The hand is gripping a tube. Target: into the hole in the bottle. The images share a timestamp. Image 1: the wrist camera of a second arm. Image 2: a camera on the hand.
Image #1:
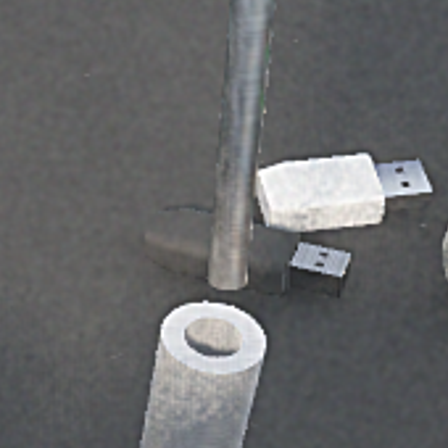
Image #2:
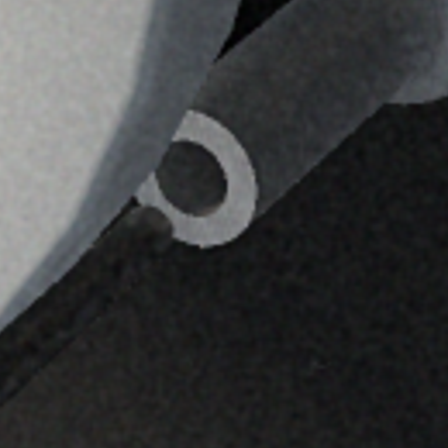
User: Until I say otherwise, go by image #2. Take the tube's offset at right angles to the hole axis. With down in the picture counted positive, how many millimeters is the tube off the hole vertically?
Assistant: 1.1 mm

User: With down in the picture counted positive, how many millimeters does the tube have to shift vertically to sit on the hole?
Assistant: -1.1 mm

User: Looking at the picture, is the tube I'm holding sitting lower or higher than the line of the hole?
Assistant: lower

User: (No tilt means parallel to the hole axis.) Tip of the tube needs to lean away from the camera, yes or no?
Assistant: No
